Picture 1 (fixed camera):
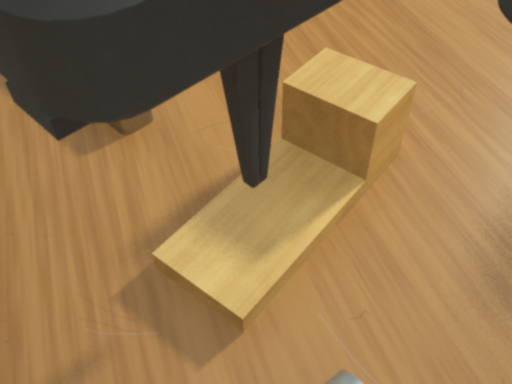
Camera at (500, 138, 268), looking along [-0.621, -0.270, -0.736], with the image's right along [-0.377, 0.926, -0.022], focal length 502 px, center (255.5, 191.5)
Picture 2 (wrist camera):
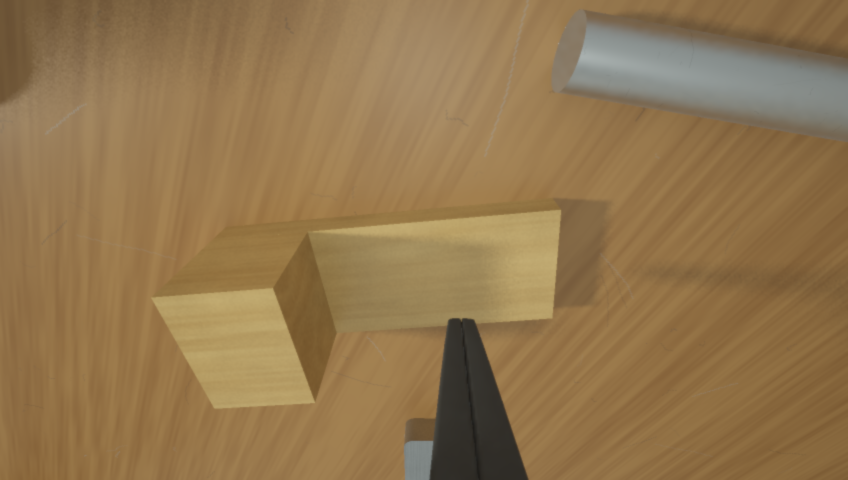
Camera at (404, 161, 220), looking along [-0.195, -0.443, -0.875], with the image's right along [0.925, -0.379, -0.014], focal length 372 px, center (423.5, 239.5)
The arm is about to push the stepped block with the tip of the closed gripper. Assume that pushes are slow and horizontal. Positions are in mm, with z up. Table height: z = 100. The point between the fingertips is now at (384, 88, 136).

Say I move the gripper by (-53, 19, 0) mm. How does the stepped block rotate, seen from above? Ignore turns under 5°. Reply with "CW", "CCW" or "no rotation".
no rotation

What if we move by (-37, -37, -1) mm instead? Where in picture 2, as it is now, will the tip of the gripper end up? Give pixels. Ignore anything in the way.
(397, 423)

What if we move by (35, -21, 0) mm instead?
(592, 339)

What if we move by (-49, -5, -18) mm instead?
(337, 337)

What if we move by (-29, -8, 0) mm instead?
(384, 367)

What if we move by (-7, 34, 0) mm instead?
(391, 238)

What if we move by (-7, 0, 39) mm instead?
(444, 462)
